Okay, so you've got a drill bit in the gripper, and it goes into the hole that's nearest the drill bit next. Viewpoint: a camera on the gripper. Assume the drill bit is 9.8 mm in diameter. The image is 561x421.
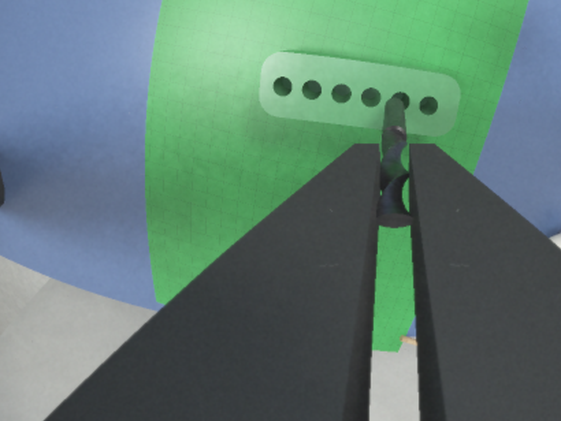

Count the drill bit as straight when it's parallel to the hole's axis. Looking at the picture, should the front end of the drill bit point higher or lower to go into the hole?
lower
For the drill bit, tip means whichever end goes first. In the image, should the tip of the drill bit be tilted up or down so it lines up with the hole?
down
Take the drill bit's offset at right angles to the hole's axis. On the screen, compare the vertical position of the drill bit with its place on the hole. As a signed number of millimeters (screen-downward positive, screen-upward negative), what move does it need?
-1.7 mm
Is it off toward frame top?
No
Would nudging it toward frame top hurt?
No
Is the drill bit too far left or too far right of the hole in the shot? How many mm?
Left, 3.6 mm
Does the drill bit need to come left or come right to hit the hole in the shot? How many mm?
Right, 3.6 mm
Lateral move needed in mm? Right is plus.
3.6 mm
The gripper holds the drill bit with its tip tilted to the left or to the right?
The tip is tilted to the right.
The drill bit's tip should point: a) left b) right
a
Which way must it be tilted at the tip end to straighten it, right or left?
left
